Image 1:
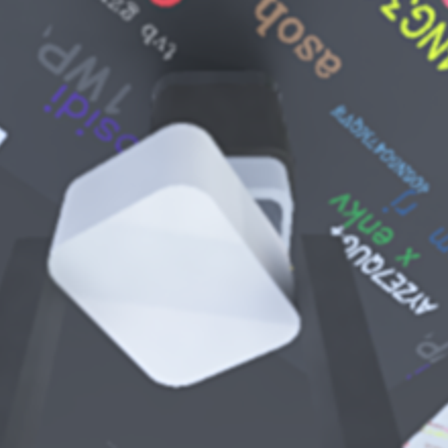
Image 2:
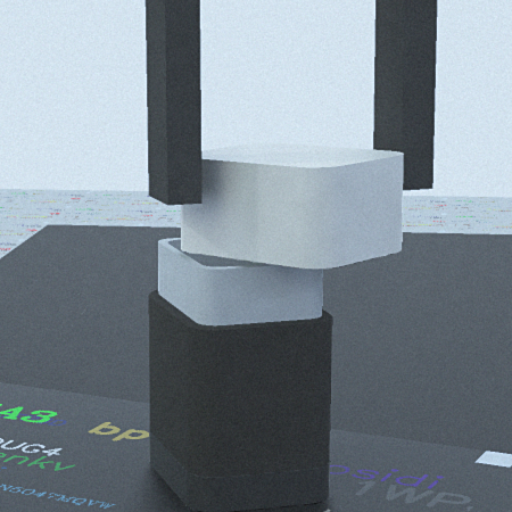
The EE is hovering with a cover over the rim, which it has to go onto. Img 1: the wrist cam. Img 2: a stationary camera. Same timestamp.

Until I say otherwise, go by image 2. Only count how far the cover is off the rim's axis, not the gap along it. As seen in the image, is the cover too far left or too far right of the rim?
Too far right

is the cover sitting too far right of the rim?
yes

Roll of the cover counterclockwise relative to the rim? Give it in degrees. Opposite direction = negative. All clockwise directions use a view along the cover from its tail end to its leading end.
+32

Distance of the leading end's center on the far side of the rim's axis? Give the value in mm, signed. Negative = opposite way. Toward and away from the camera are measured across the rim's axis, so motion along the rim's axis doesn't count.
-9.3

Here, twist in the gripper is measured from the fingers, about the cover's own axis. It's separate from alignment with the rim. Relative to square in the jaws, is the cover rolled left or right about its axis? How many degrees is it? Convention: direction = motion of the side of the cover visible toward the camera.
right, 32 degrees
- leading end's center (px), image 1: (180, 228)
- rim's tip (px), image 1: (220, 263)
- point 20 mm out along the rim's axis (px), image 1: (222, 310)
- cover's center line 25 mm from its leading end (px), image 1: (178, 288)
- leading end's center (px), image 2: (289, 249)
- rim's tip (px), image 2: (237, 250)
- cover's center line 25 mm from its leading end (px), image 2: (290, 165)
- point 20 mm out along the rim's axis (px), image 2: (238, 184)
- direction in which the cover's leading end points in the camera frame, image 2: [0.03, 0.97, 0.23]
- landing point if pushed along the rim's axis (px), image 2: (289, 256)
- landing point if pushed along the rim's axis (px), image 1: (180, 224)
